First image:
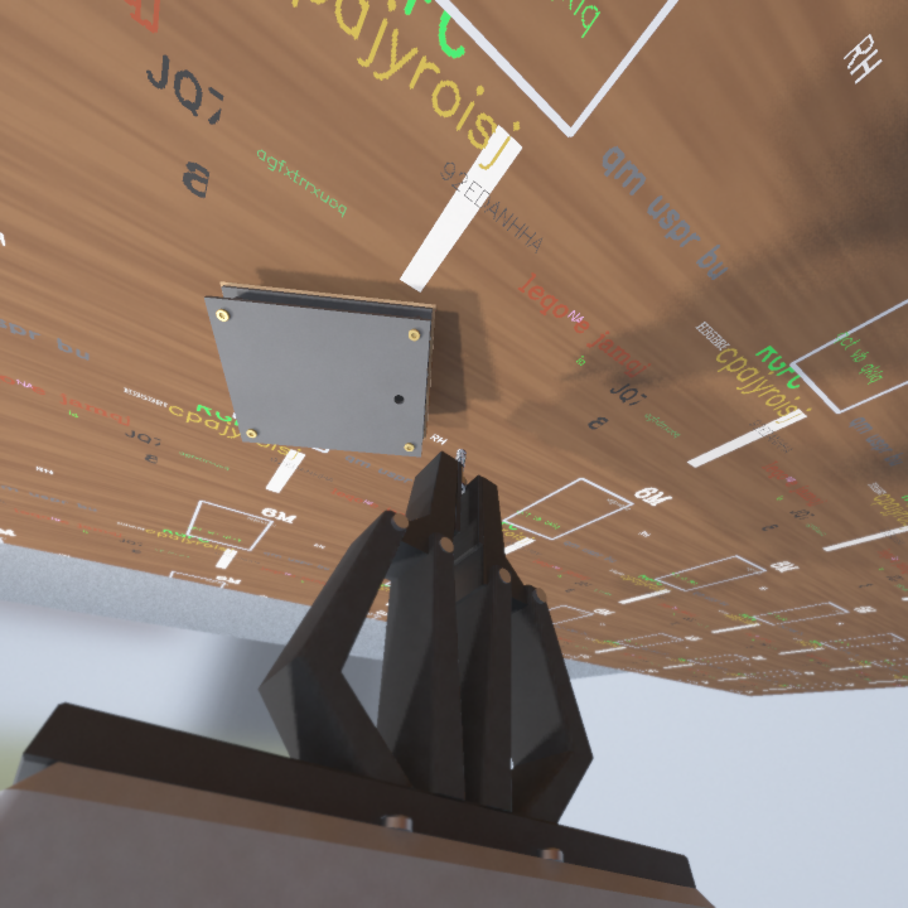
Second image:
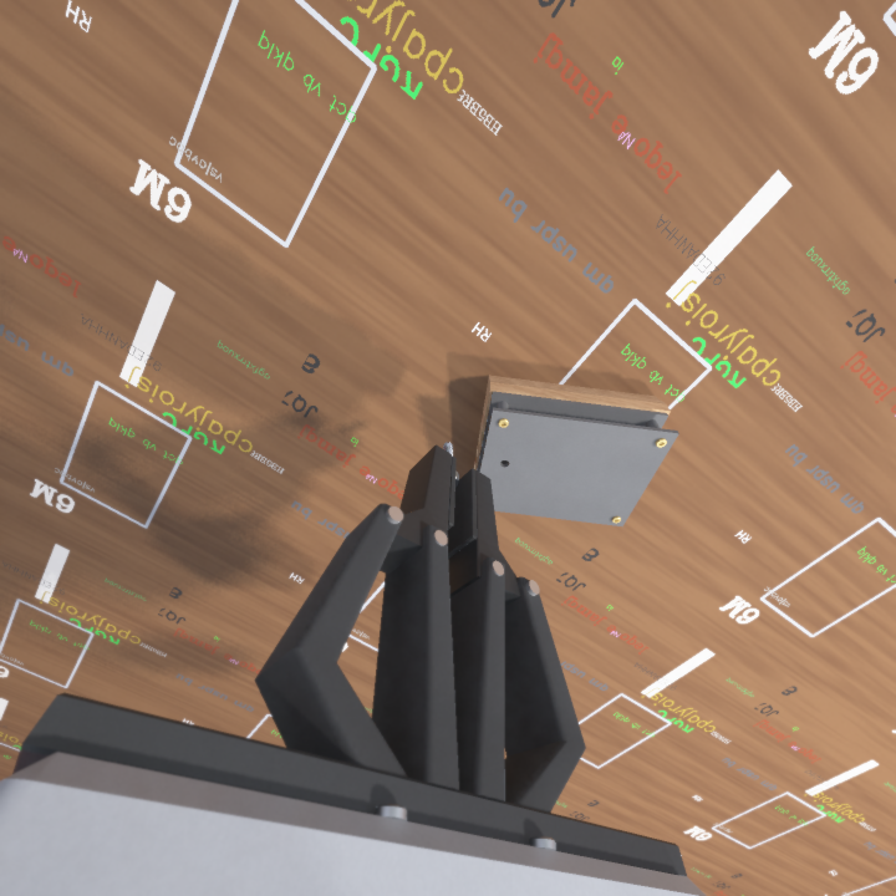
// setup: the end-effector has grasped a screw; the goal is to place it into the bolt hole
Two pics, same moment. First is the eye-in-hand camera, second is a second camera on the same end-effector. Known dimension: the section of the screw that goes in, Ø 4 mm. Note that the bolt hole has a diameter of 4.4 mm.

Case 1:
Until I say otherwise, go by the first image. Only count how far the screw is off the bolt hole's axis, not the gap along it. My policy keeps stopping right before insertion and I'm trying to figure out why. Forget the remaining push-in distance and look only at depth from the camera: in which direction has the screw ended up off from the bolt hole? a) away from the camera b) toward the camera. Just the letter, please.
a
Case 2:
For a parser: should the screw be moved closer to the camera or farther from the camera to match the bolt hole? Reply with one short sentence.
It should be moved closer to the camera.
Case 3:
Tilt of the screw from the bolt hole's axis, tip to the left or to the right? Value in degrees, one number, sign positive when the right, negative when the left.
6
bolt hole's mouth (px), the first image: (399, 399)
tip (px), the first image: (461, 452)
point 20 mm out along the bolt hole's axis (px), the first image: (392, 426)
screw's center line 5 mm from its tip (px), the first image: (460, 459)
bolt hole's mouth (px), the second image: (504, 463)
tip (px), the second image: (447, 445)
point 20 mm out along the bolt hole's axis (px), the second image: (506, 495)
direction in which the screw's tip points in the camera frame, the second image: [-0.03, -0.65, 0.76]
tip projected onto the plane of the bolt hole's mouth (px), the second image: (449, 429)
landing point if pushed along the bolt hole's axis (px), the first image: (461, 437)
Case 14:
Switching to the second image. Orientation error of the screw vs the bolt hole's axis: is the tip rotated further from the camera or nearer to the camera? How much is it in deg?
Unclear from this view: probably between 15 deg nearer and 22 deg further. I'd look again from closer, or from another side.
